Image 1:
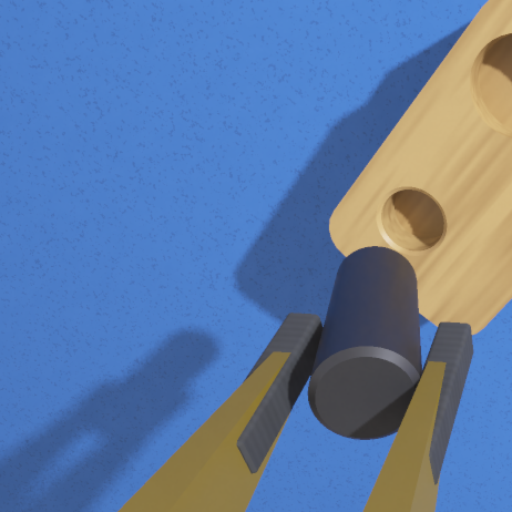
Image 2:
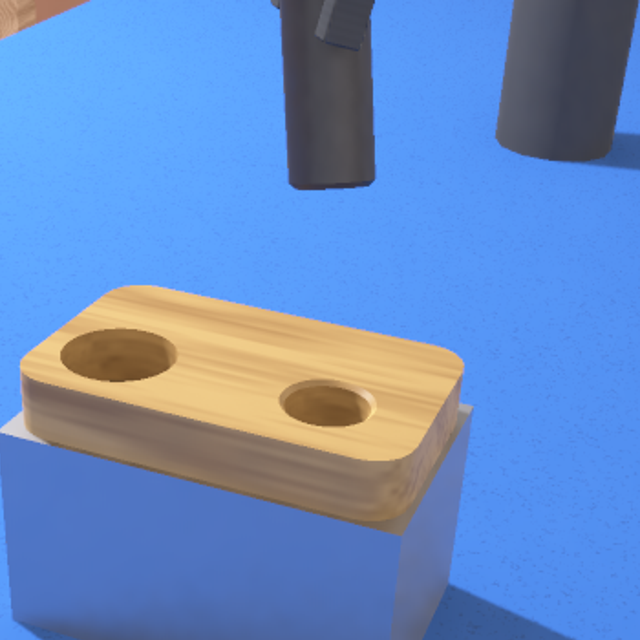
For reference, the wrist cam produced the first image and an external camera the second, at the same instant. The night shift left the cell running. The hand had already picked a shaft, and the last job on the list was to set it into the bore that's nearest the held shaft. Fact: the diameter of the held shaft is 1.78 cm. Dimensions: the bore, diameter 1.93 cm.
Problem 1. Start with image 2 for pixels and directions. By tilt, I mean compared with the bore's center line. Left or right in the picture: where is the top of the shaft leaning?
Left

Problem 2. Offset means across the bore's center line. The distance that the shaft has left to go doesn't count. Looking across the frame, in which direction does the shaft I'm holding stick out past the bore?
To the left.

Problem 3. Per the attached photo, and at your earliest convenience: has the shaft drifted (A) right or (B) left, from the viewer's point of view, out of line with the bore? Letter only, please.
B

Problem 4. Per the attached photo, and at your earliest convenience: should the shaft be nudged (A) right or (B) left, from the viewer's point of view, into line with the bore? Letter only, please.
A

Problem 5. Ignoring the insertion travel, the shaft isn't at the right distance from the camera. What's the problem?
It's too far from the camera.

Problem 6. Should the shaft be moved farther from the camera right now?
No

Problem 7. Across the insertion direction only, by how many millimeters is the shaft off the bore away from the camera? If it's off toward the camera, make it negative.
+5.5 mm

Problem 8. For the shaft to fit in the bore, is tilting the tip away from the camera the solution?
Yes
